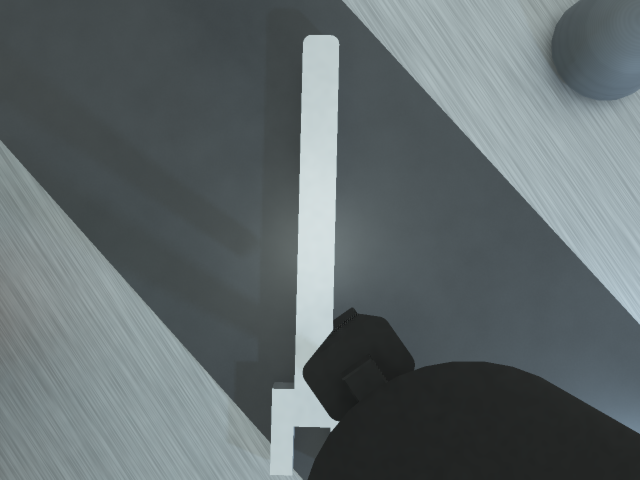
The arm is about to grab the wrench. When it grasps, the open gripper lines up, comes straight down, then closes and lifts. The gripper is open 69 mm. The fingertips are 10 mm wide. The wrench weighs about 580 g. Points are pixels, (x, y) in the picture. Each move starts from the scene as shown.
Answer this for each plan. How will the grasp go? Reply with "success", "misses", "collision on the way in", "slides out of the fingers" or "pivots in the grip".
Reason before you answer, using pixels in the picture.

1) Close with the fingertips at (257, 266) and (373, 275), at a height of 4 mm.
Way in: clear.
The fingers overlap it by 8 mm from their tips.
Width at the pads: 21 mm
Once gripped, the pads press on it head-on.
Weight: about 580 g
Center of mass: (315, 272), 1 mm horizontally from the middle of where it's gripped
The pads can hold that.
Answer: success

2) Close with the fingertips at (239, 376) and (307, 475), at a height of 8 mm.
Way in: clear.
The fingers overlap it by 4 mm from their tips.
Width at the pads: 35 mm
Once gripped, the pads press on it about 20° from head-on.
Weight: about 580 g
Center of mass: (315, 272), 96 mm horizontally from the middle of where it's gripped
That's more twist than the pads can resist.
Answer: pivots in the grip
